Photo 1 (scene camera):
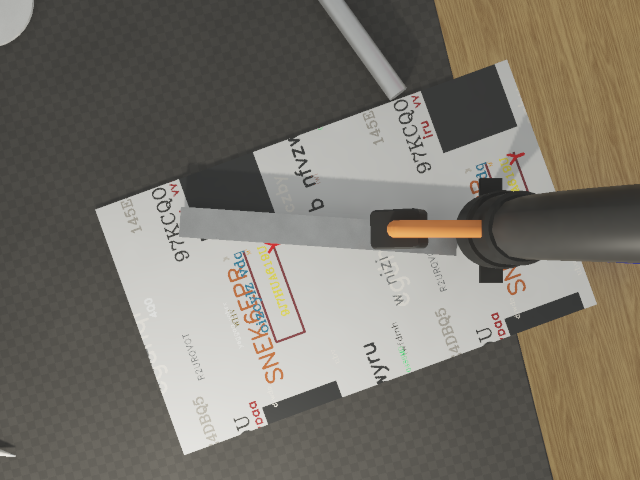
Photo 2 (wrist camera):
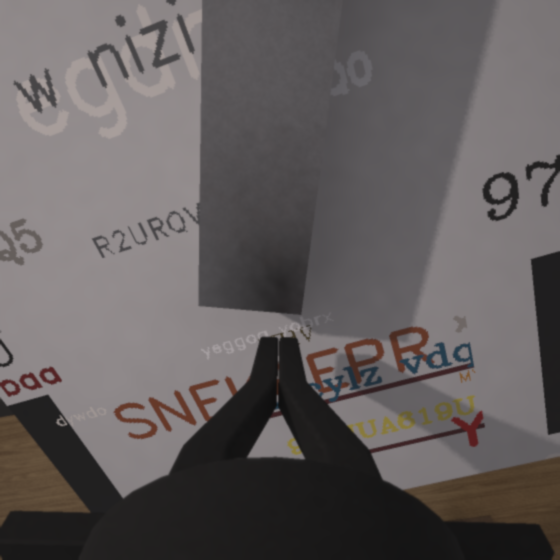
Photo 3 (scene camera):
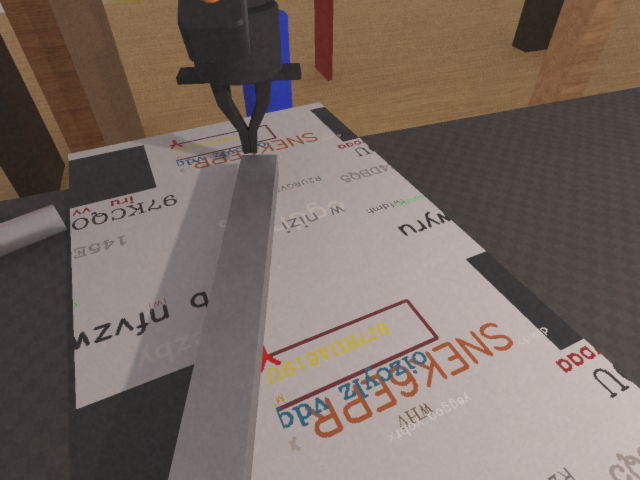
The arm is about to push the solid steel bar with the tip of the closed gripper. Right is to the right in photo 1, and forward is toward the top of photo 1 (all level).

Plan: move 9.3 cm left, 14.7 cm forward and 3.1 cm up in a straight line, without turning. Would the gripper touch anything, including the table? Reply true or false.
false
